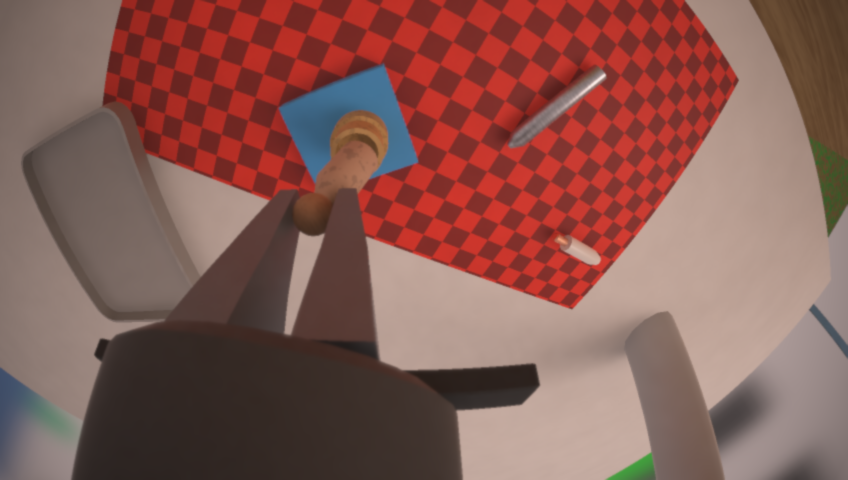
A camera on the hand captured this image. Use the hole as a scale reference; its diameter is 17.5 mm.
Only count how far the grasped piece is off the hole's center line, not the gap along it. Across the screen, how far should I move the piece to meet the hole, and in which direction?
1.5 mm to the left

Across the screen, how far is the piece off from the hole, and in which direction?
1.5 mm to the right

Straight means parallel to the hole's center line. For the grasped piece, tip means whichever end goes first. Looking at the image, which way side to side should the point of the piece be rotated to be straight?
Left

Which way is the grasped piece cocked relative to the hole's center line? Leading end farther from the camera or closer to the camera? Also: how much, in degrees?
Closer, 17 degrees

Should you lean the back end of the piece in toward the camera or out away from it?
toward
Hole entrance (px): (356, 153)
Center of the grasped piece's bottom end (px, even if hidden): (360, 157)
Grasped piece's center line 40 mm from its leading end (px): (303, 227)
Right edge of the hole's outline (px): (377, 157)
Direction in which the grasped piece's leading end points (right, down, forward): [0.30, -0.68, 0.67]
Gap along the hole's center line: 9.9 mm
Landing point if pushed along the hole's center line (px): (361, 148)
